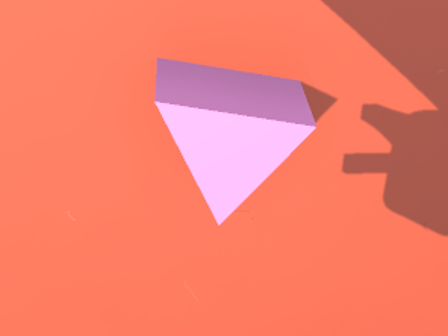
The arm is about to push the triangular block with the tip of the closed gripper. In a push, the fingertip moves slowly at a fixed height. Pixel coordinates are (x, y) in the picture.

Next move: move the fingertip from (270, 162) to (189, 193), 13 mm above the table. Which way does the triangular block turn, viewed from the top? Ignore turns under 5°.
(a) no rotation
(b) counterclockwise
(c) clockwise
c

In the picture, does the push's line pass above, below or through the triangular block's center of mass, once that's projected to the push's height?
Below it

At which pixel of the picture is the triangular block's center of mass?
(227, 128)

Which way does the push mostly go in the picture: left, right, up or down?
left
